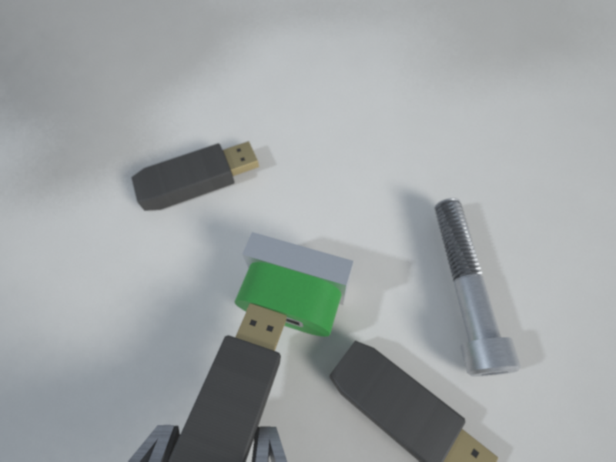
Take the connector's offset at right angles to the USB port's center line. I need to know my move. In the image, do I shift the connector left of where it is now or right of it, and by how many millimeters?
Right of it, 5 mm
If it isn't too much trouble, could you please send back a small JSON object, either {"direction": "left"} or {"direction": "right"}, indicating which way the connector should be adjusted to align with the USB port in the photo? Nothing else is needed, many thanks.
{"direction": "right"}
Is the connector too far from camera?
No
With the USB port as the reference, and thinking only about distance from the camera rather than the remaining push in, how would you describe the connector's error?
Closer to the camera than the target
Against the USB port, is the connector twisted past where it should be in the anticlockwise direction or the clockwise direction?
clockwise
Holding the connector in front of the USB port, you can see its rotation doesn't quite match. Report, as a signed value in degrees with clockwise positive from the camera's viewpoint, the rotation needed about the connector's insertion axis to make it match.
-5 degrees
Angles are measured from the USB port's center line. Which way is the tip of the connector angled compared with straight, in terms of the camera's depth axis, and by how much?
Away from the camera, 10°
